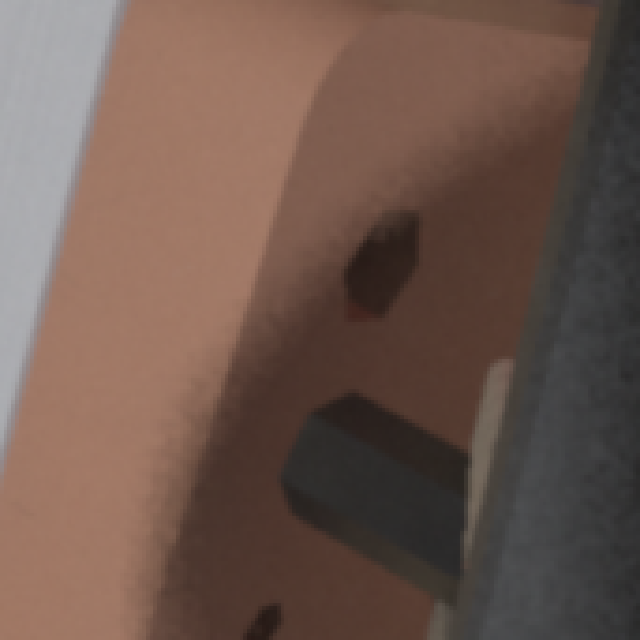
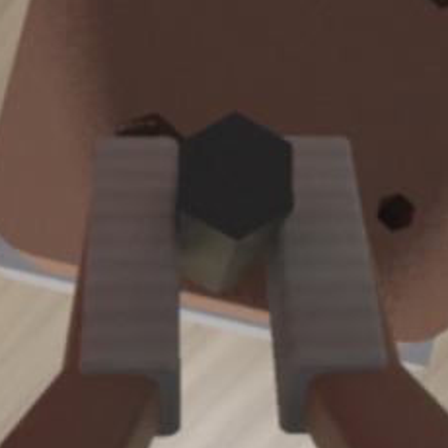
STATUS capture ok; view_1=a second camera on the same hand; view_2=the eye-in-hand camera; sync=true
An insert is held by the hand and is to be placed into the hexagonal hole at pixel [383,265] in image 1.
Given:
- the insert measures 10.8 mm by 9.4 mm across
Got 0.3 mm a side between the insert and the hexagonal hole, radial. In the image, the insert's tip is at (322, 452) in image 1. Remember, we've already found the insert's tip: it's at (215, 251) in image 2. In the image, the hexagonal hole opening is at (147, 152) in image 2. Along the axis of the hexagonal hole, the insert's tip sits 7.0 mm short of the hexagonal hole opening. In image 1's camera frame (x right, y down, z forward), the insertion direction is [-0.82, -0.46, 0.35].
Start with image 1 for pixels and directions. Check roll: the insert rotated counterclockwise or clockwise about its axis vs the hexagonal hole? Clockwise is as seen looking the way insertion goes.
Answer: Counterclockwise
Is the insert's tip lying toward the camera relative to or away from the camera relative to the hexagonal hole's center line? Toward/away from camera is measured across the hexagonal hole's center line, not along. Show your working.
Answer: Image 1: tip at (322, 452), hexagonal hole at (383, 265)
Image 2: tip at (215, 251), hexagonal hole at (147, 152)
Let g be the gap along the axis, d the offset away from image 1's camera, and s the offset downward in image 1
s ≈ 15.4 mm
In image 1 it looks 2.1 mm out along the axis: 0.88 g + 0.48 d - 0.03 s = 2.1
In image 2 it looks 6.9 mm across the axis (right is positive): 0.65 d + 0.76 s = 6.9
Solving: g = 6.9 mm, d = -7.4 mm
So: Toward
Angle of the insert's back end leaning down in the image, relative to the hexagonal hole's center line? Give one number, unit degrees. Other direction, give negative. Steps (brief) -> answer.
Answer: Tip at (322, 452)
10 mm back along its center line: (425, 510)
If it were straight, that would be at (425, 510)
The difference has a component of 0.0 px up in the image
At about 13.26 px/mm, that's 0.0 / 13.26 = 0.0 mm
Its back end leans asin(0.0 / 10) = 0° that way
So: 0
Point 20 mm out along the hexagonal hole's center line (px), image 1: (585, 368)
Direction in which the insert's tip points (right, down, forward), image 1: [-0.82, -0.46, 0.35]
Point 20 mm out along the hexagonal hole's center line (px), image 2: (141, 108)
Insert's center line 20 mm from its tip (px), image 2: (223, 224)
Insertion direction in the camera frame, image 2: [-0.04, 0.08, 1.00]
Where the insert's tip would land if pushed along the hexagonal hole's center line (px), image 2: (213, 259)
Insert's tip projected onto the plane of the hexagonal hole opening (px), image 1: (253, 413)
